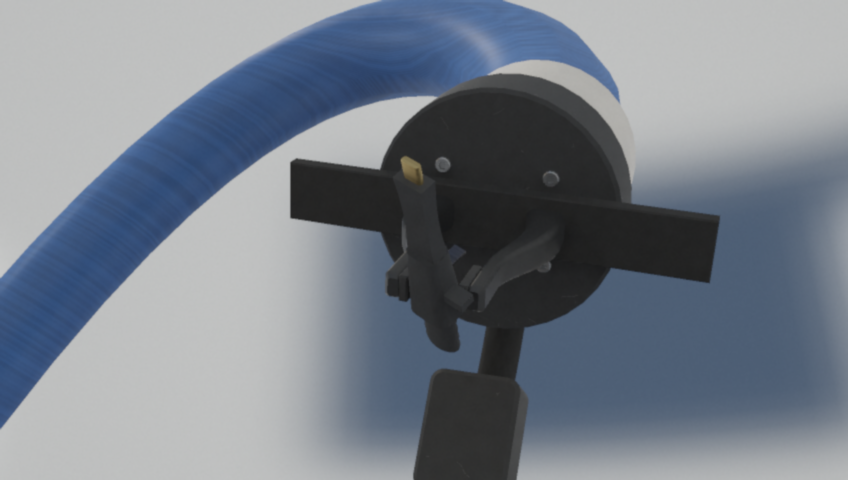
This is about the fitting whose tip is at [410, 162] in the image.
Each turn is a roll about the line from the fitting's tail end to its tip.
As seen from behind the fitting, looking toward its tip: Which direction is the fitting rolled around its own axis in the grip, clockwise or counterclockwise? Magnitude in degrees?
25 degrees counterclockwise

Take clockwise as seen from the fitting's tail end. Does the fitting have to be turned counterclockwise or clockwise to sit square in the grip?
Clockwise
